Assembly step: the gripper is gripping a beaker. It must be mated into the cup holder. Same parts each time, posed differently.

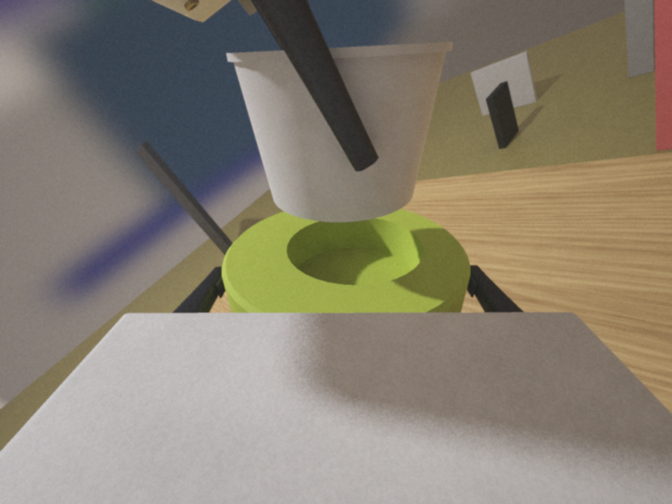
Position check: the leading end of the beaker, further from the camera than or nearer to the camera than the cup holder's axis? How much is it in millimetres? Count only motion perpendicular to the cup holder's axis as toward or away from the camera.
nearer, 1.0 mm
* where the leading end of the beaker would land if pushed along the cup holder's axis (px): (343, 245)

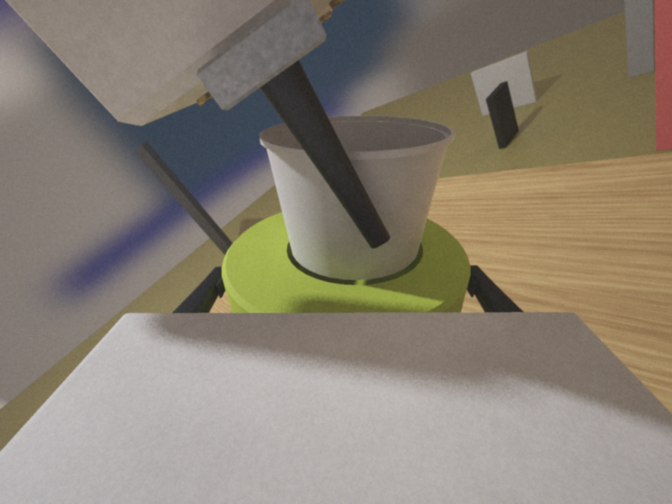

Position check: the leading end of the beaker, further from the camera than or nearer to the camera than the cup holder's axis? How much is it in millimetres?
0.0 mm
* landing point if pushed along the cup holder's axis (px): (354, 244)

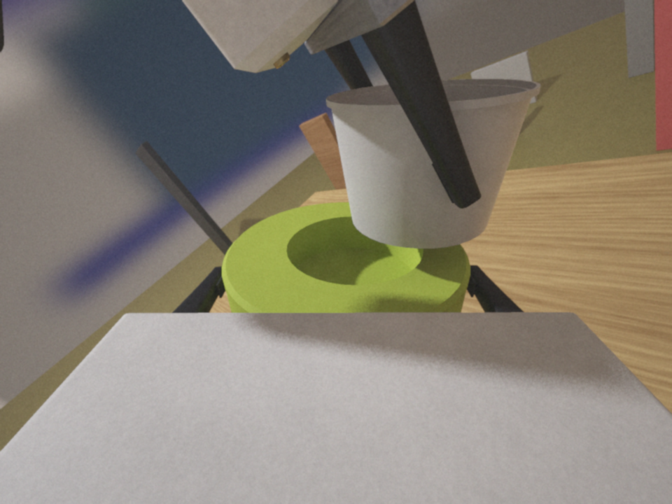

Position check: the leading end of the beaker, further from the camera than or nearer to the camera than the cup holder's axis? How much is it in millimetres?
further, 5.9 mm
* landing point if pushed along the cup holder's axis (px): (413, 241)

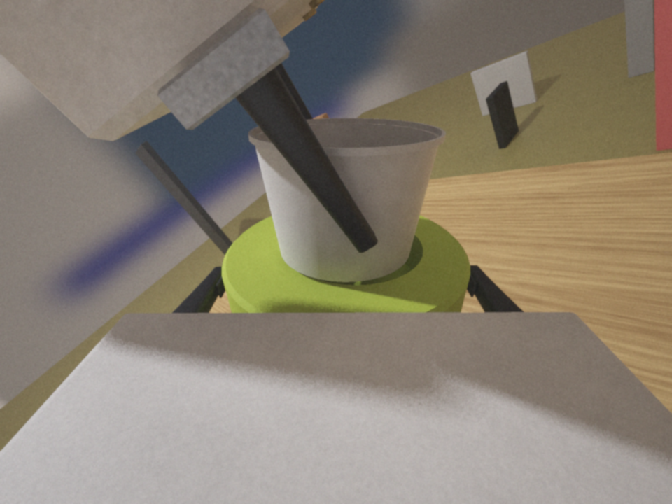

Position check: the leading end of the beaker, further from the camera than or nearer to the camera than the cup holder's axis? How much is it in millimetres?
nearer, 2.9 mm
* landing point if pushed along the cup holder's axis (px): (344, 247)

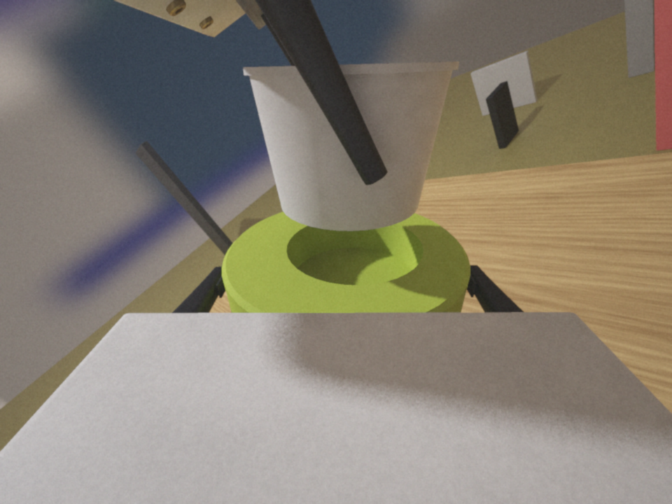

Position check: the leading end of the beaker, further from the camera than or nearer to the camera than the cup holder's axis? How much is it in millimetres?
nearer, 0.2 mm
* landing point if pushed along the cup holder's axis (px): (349, 244)

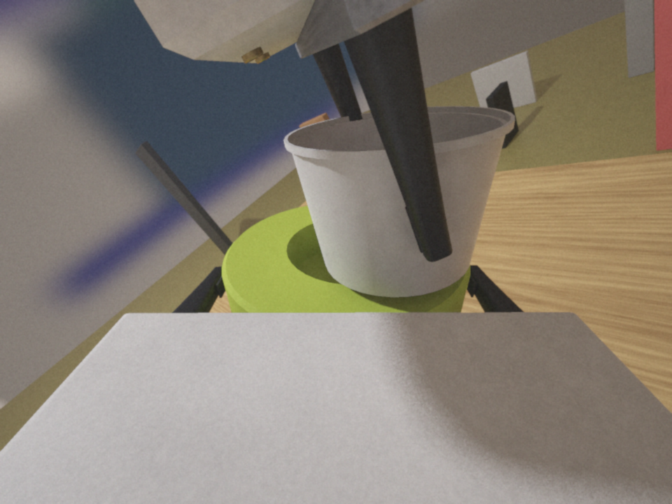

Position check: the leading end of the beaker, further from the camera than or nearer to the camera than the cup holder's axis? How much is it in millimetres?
nearer, 13.4 mm
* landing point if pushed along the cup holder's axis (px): (393, 262)

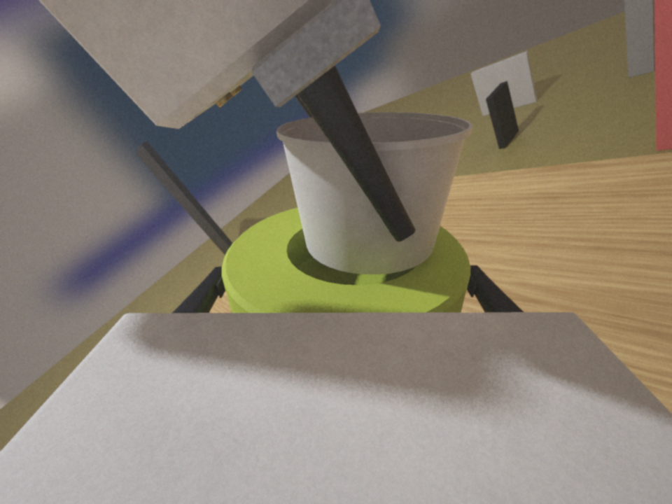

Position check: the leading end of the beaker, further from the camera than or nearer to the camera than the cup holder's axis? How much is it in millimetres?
further, 1.1 mm
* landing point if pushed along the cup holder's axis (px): (368, 243)
